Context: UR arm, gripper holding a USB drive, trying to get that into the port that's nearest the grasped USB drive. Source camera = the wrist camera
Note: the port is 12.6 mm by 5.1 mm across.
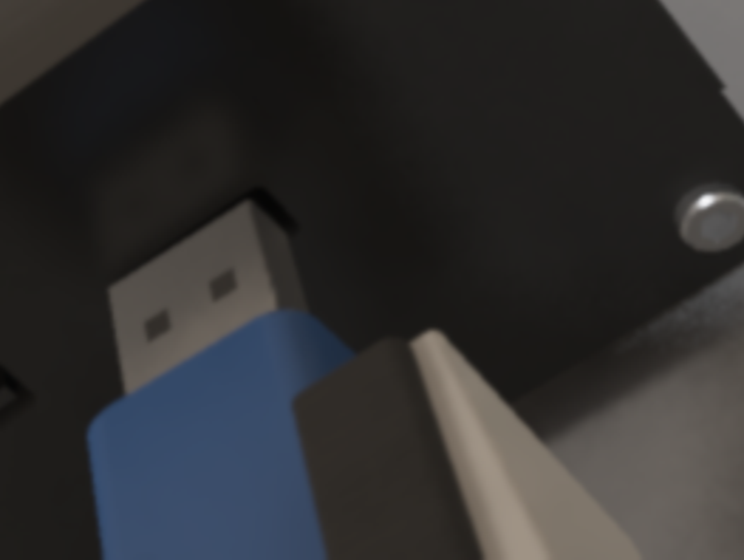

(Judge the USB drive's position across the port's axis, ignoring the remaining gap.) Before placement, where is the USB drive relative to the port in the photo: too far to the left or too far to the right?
It's too far to the left.

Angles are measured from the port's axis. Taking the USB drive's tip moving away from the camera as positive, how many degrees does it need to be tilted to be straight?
6.5°

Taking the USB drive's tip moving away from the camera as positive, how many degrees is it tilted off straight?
-6.5°
